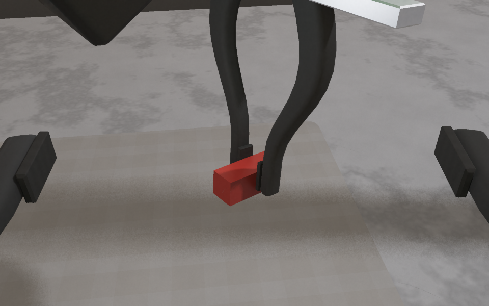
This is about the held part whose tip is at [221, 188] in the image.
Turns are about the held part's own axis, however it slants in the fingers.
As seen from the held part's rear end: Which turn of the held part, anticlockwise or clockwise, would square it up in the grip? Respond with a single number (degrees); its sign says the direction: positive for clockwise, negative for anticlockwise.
0
